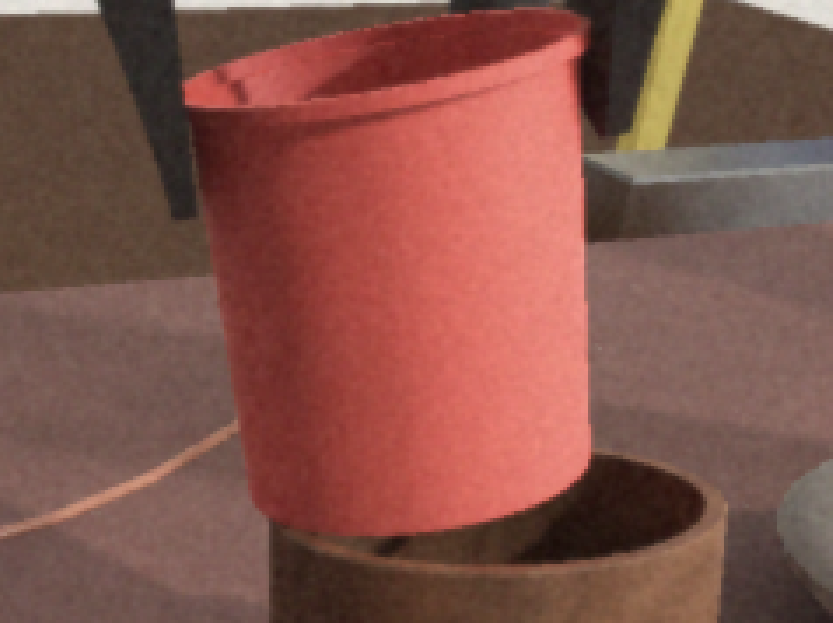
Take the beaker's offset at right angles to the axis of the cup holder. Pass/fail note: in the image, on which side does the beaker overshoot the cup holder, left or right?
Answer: Left

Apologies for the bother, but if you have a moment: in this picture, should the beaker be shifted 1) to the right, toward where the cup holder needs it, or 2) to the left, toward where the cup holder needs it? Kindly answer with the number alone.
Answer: 1

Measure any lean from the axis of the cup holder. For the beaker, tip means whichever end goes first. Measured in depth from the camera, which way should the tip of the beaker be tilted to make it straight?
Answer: Toward the camera

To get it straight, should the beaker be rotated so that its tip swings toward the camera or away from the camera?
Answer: Toward the camera

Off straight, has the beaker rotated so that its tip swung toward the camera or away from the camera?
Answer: Away from the camera

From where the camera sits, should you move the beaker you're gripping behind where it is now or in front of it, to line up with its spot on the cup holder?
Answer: In front

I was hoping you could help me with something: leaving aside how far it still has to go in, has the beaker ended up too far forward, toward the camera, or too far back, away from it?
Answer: back

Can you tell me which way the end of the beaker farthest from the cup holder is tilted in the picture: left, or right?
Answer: Left
